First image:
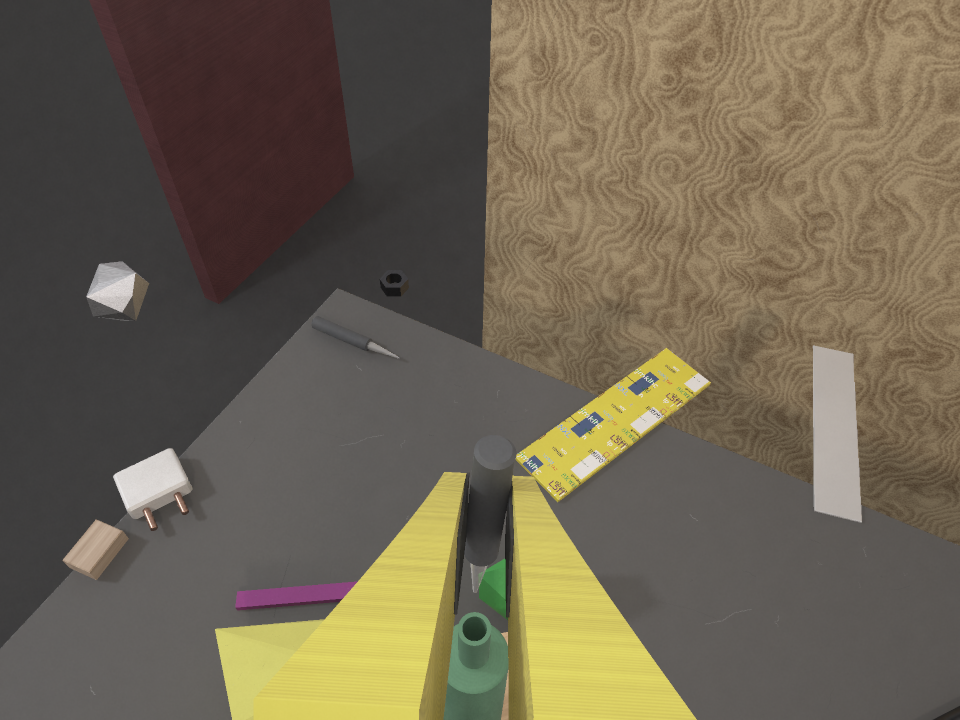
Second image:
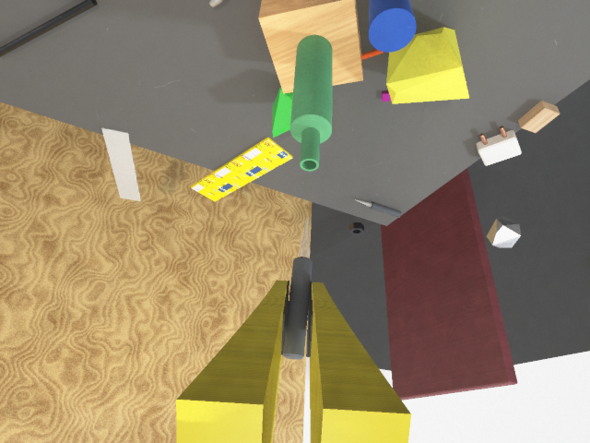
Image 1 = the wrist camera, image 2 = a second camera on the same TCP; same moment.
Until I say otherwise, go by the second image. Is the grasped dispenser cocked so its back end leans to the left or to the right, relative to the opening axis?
Left
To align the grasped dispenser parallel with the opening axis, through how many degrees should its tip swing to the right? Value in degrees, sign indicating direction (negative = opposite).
-3
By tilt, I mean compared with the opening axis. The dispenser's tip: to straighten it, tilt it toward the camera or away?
Away, by 3°.
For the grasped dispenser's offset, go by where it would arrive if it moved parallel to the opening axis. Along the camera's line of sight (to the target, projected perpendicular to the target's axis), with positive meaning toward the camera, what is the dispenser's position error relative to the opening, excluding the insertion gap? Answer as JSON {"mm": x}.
{"mm": 3}
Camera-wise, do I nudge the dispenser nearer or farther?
farther
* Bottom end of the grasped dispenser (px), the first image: (475, 591)
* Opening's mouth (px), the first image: (474, 628)
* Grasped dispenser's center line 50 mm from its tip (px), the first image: (487, 503)
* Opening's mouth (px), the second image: (309, 165)
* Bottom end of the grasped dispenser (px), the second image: (307, 218)
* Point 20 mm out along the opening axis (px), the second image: (308, 191)
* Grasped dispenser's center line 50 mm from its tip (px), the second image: (298, 307)
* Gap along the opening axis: 40 mm
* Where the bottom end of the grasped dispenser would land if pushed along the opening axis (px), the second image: (309, 162)
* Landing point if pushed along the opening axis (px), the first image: (473, 636)
